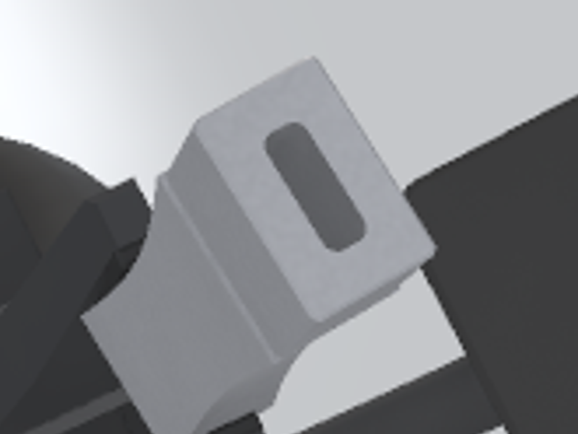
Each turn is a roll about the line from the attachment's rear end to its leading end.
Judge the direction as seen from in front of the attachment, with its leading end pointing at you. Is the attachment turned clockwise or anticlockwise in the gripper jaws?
anticlockwise

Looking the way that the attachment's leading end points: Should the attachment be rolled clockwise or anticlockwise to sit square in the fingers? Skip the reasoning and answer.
anticlockwise

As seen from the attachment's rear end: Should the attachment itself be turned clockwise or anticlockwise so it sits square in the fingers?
anticlockwise

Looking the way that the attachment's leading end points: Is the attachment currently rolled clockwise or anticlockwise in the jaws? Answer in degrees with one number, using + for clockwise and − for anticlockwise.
5
